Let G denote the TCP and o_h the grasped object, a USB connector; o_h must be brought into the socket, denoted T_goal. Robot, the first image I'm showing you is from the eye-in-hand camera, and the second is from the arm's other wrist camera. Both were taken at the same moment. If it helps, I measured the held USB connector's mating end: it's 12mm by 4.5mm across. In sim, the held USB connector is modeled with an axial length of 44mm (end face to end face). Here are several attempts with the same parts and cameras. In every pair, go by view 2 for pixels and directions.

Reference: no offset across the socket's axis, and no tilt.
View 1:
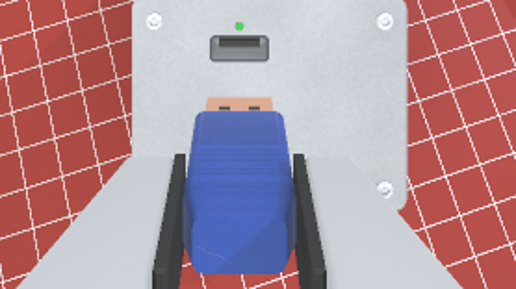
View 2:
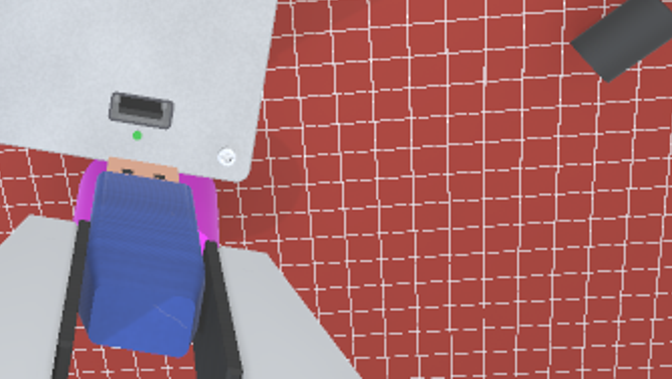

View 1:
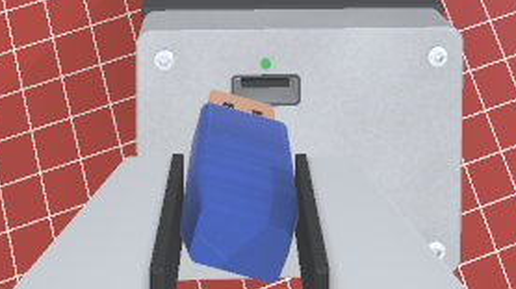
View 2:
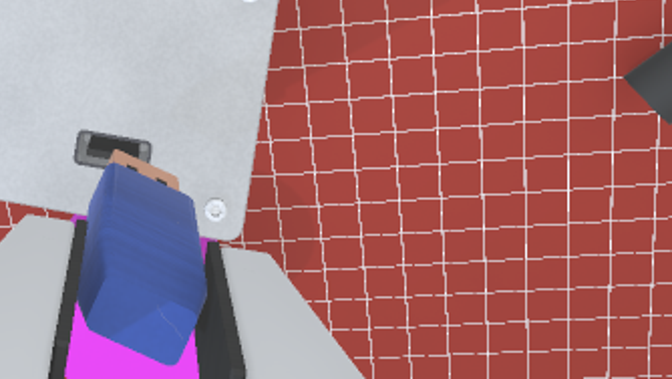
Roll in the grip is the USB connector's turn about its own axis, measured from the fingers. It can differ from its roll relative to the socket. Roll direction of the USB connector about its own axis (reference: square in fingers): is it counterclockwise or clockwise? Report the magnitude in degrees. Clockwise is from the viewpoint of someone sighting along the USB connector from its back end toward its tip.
clockwise, 15°

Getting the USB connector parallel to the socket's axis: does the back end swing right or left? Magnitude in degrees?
left, 2°

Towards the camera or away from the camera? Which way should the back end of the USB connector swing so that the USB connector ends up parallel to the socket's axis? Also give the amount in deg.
towards, 2°
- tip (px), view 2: (141, 174)

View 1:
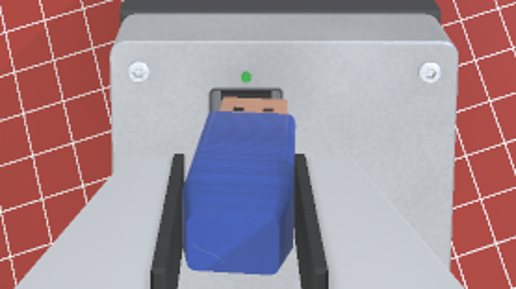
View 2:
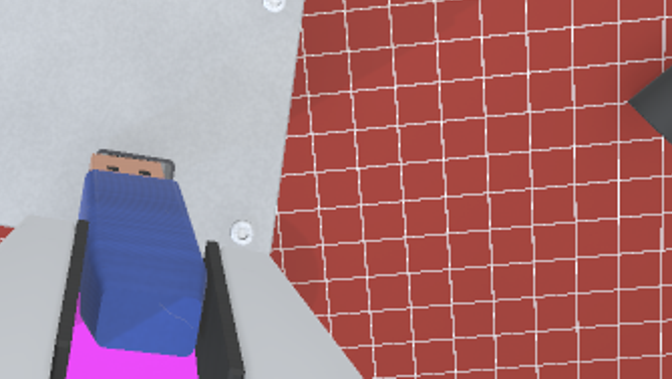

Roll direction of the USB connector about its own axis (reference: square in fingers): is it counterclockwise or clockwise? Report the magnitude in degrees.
0°

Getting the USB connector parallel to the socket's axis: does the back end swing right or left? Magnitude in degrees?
left, 4°

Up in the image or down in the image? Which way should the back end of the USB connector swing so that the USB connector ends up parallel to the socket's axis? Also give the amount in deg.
up, 8°
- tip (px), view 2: (124, 170)
